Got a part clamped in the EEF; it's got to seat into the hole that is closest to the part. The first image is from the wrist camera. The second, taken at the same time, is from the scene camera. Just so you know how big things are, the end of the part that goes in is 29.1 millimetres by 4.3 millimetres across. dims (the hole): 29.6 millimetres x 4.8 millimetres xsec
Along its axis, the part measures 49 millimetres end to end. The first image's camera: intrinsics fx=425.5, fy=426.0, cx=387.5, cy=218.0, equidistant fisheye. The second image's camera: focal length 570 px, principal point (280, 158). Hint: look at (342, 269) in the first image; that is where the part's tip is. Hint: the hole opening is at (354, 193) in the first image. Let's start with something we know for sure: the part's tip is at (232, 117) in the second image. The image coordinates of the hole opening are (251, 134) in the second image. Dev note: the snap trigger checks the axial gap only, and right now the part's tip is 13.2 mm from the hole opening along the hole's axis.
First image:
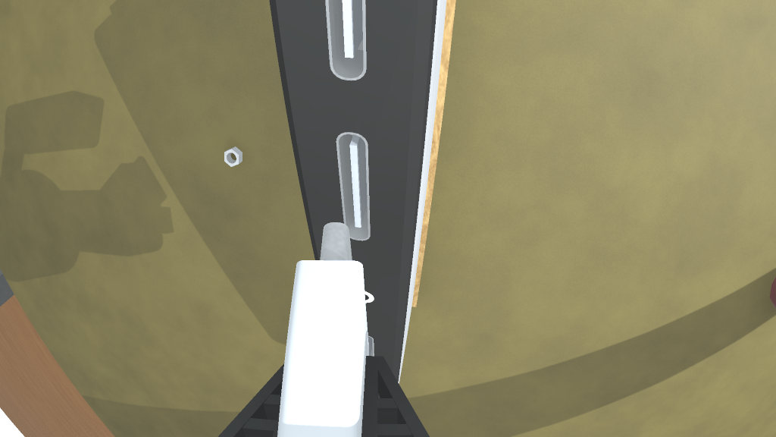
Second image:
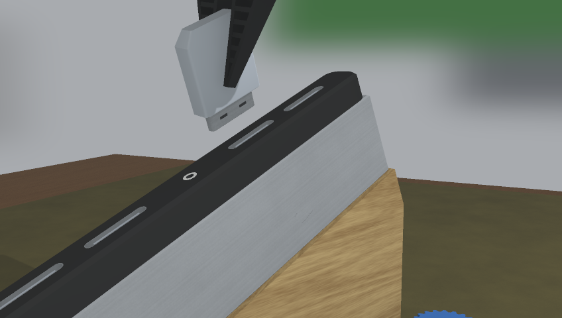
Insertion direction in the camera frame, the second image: [0.30, 0.86, 0.41]
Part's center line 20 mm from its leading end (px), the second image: (223, 79)
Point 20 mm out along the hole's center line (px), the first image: (329, 279)
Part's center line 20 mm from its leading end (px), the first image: (336, 369)
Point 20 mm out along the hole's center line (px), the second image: (238, 97)
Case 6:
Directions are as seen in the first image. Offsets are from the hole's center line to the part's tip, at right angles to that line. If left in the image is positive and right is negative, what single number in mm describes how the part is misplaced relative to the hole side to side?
-1.7 mm
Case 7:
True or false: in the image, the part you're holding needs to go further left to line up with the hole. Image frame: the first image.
True
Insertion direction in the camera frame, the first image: [0.17, -0.76, 0.63]
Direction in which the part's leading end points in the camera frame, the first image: [-0.01, -0.77, 0.64]
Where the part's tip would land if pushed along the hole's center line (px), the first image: (356, 217)
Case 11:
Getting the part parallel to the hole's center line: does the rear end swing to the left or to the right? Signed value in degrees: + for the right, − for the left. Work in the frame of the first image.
-10
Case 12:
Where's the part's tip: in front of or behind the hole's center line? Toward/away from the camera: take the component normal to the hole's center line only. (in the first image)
Behind
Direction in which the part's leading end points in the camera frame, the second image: [0.17, 0.83, 0.53]
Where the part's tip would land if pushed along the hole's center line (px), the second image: (241, 141)
